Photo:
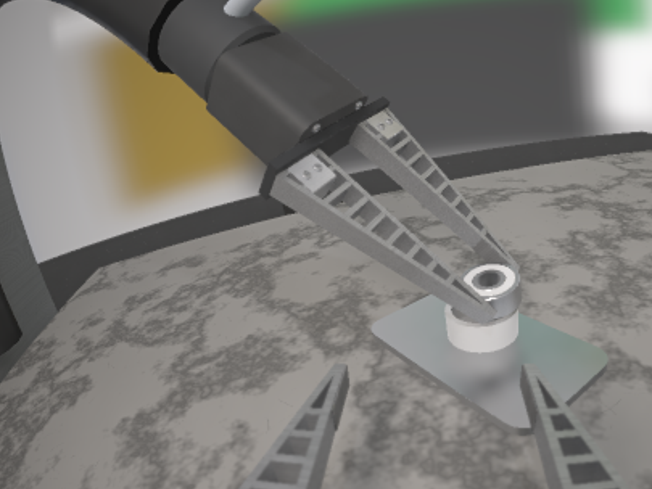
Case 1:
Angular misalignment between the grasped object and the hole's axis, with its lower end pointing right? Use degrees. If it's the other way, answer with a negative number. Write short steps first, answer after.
Lower end at [491, 298]
10 mm back along its center line: [489, 283]
If it were straight, that would be at [490, 281]
The difference has a component of 1.4 px left
At about 1.95 px/mm, that's 1.4 / 1.95 = 0.7 mm
Its top leans asin(0.7 / 10) = 4° that way, so its lower end points right
Answer: 4
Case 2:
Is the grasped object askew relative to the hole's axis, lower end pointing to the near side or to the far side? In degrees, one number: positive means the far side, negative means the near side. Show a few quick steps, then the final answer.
If it were straight, the grasped object would be seen about 61° from end-on
It's seen about 51° from end-on
Its top leans 61 - 51 = 10° to the near side, so its lower end points to the far side
Answer: 10
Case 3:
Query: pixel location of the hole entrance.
[481, 306]
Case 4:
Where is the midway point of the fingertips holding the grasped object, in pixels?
[502, 294]
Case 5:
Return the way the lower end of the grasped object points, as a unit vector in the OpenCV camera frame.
[0.20, 0.80, 0.57]
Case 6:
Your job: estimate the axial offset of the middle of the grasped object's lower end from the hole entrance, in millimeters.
5.6 mm
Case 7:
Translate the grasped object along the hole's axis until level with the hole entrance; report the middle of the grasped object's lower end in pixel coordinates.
[492, 308]
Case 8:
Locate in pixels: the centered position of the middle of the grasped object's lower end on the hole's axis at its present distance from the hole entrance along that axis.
[480, 297]
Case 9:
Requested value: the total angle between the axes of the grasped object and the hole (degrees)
10°
